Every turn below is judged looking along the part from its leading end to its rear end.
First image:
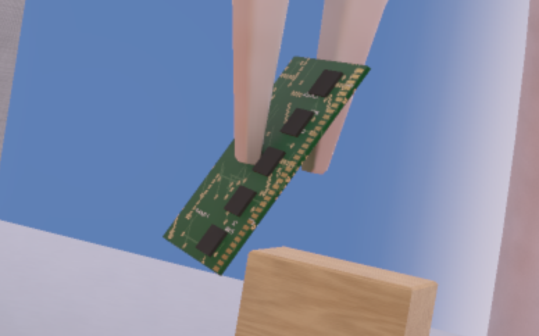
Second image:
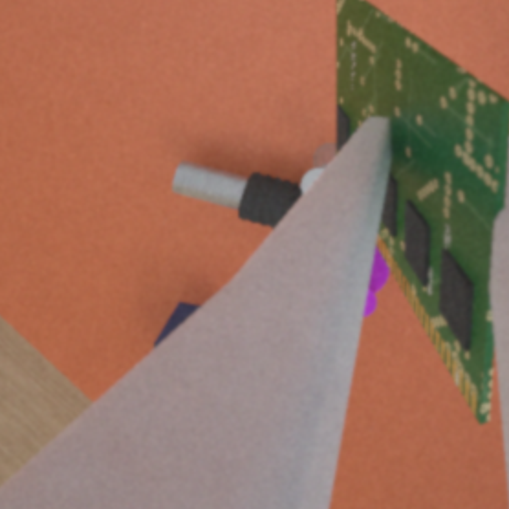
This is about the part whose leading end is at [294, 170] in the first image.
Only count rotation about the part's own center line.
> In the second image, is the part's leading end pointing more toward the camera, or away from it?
Away
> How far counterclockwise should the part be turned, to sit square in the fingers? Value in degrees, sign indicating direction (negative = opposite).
+28
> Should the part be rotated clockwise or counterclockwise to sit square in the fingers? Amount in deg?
28 deg counterclockwise
